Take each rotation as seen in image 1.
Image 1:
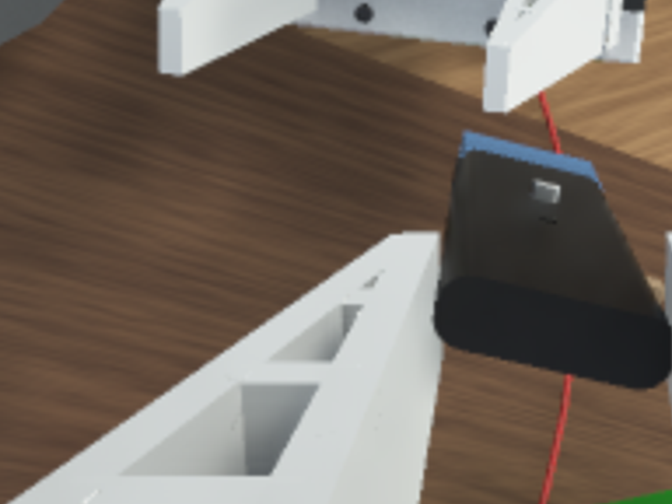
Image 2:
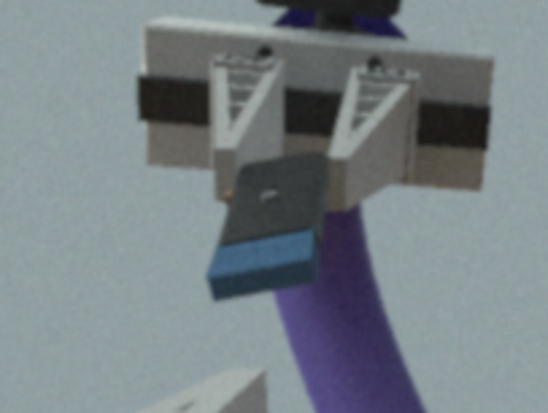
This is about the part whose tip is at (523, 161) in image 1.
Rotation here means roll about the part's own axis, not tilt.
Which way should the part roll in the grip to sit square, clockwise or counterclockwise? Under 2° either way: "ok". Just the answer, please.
Counterclockwise

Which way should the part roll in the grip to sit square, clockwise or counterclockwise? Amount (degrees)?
Counterclockwise, 15°
